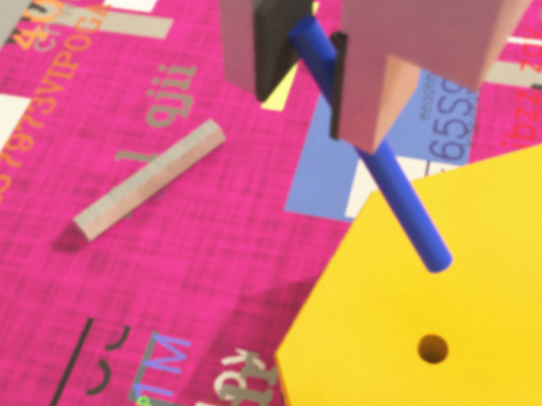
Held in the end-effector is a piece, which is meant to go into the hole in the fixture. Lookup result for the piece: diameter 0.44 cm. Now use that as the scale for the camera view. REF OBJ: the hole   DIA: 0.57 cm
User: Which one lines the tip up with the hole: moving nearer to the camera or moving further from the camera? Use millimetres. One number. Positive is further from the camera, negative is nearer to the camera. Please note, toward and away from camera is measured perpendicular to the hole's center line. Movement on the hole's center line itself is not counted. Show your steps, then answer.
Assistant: Tip at (439, 262), hole at (432, 348)
Gap along the axis ≈ 31.1 mm
Pushed straight in, it lands at (430, 351)
Its miss has a component of 3.1 px nearer to the camera
Scale that way ≈ 5.37 px/mm
Offset = 3.1 / 5.37 = 0.6 mm
=> 0.6
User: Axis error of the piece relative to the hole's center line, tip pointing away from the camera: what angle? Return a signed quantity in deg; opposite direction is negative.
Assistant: -14
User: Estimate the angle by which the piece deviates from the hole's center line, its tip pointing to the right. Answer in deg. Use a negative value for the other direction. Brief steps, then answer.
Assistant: Tip at (439, 262)
30 mm back along its center line: (349, 108)
If it were straight, that would be at (450, 139)
The difference has a component of 106.8 px to the left
At about 7.77 px/mm, that's 106.8 / 7.77 = 13.7 mm
Its tail end leans asin(13.7 / 30) = 27° that way, so its tip points to the right
=> 27
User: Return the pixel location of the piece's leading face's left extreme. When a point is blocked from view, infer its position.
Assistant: (425, 265)
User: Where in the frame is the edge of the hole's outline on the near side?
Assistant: (431, 364)
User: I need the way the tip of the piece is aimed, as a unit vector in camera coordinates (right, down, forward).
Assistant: [0.47, 0.78, 0.40]
